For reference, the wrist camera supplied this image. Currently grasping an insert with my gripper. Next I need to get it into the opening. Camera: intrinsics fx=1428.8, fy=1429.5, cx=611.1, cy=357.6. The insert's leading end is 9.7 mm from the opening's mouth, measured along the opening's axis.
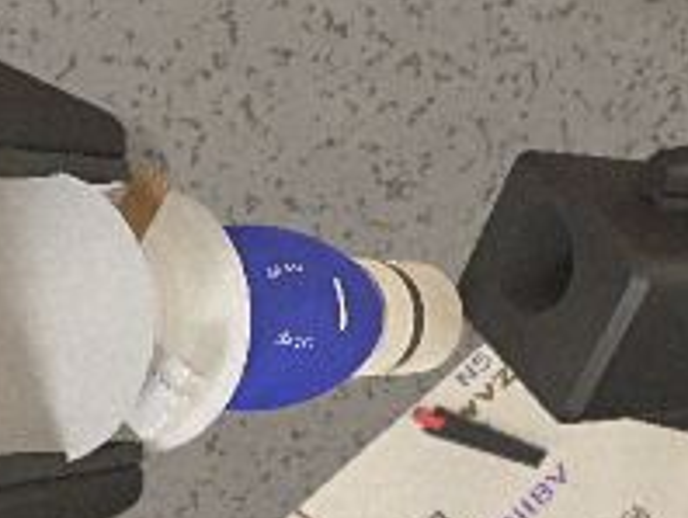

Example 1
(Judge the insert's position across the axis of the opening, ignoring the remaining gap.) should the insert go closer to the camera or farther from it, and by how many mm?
closer to the camera, 14 mm

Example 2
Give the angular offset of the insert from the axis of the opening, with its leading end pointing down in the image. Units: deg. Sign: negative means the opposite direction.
1

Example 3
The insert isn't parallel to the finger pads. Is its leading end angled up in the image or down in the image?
down

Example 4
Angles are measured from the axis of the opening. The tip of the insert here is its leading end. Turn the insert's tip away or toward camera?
toward

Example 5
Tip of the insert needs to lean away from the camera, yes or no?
No
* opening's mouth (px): [533, 257]
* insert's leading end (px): [417, 317]
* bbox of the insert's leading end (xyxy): [373, 265, 462, 369]
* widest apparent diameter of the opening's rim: 114 px
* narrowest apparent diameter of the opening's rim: 77 px
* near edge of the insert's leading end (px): [462, 318]
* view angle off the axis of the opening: 47 deg
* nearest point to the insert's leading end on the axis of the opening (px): [482, 256]
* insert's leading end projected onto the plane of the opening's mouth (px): [468, 316]
